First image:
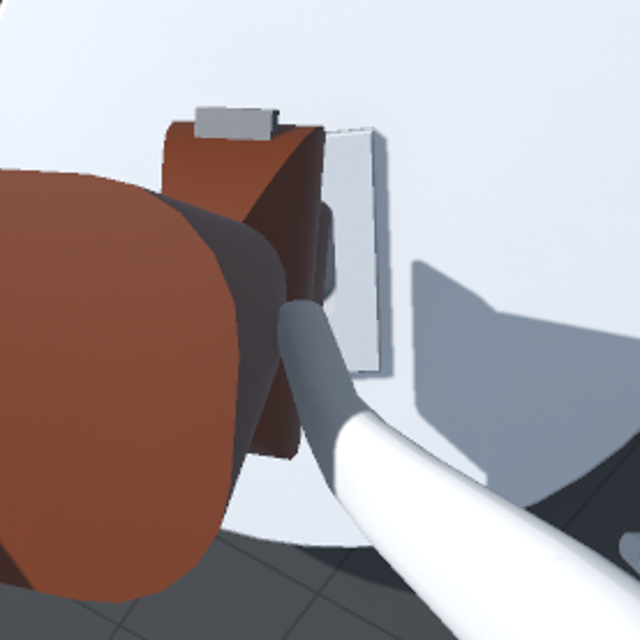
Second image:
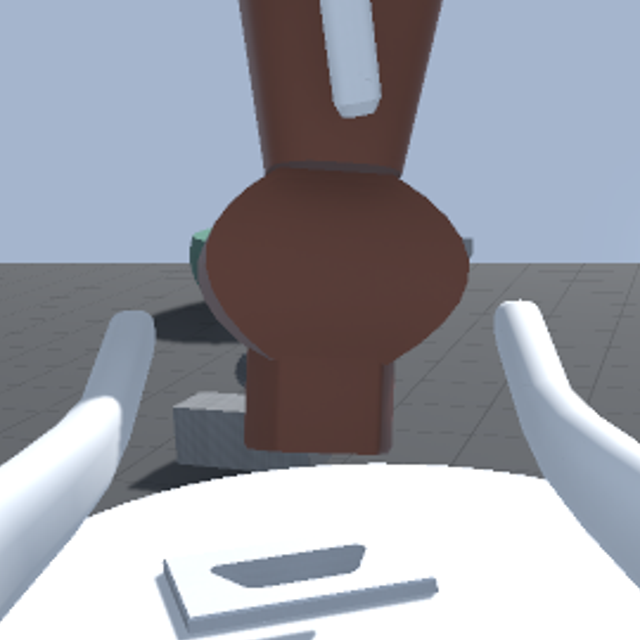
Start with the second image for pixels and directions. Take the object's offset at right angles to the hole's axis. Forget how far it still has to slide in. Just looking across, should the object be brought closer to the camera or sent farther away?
closer

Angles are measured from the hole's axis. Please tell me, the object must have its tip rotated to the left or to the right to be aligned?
To the right.

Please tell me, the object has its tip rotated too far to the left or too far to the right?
Too far to the left.

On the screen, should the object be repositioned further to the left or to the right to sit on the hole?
It should be repositioned further to the left.

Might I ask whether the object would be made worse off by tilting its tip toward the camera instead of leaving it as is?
Yes

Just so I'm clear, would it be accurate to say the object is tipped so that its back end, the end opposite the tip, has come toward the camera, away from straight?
No

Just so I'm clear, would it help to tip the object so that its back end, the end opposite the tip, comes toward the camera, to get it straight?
Yes
